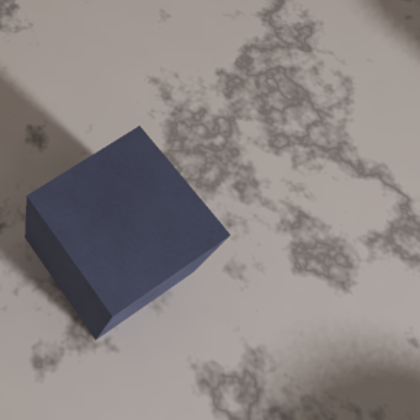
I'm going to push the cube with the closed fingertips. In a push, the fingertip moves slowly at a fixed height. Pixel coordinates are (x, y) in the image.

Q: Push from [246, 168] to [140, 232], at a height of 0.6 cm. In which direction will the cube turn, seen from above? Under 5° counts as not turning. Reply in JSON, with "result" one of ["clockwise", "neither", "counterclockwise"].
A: {"result": "neither"}
